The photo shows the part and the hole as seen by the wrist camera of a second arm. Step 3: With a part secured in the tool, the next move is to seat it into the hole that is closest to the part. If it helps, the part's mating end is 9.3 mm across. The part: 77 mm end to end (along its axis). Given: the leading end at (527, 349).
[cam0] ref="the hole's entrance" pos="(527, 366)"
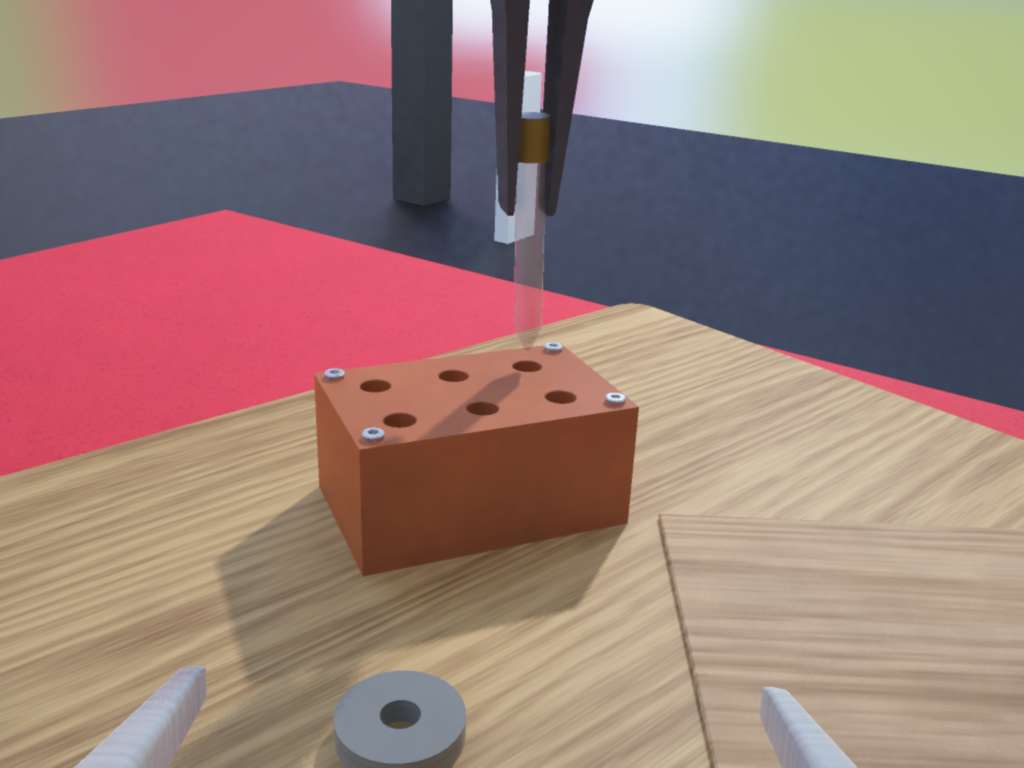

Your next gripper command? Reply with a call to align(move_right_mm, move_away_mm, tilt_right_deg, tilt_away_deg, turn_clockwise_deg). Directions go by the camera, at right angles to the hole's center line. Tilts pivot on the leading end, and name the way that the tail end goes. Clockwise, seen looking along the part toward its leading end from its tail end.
align(0.2, 0.0, 1, 1, 0)
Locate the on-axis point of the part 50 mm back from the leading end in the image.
(530, 202)
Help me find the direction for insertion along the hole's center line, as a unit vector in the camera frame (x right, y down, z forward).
[-0.04, 0.92, 0.40]
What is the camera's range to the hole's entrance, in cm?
33.7 cm
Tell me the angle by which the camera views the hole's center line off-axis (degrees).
67 degrees
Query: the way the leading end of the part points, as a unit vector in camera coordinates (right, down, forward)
[-0.01, 0.91, 0.42]
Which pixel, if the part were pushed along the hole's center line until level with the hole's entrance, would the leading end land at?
(526, 366)
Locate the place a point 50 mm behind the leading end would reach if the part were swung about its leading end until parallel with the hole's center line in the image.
(534, 201)
